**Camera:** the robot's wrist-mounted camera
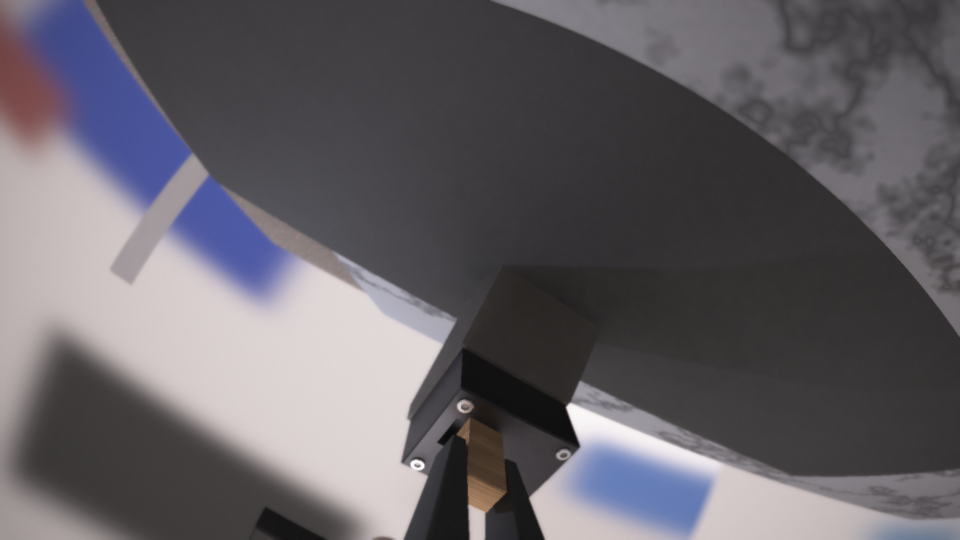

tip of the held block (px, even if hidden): (478, 435)
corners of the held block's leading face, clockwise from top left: (470, 417), (500, 434), (485, 451), (456, 436)
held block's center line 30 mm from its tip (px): (477, 484)
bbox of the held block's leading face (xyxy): [456, 417, 500, 451]
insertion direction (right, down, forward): [-0.01, -0.25, 0.97]
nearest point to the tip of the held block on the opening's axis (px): (466, 442)
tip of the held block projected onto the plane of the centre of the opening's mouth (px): (478, 433)
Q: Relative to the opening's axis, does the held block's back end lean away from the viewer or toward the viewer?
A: toward
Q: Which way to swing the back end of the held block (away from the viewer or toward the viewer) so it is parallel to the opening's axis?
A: away
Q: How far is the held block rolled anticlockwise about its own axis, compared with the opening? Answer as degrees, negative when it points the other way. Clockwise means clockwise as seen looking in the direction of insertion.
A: 0
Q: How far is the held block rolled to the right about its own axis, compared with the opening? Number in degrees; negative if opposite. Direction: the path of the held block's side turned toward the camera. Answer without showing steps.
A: 0
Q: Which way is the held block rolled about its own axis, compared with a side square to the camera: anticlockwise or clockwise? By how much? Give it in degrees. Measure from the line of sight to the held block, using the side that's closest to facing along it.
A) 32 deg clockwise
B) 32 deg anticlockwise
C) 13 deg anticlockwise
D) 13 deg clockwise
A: A
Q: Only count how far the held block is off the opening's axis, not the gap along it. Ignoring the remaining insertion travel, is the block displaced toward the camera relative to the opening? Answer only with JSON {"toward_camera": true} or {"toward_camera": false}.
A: {"toward_camera": true}
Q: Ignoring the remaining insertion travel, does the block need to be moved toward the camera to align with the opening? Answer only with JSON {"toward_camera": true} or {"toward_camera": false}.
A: {"toward_camera": false}
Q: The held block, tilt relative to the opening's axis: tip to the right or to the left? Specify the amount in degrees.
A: right, 1 deg
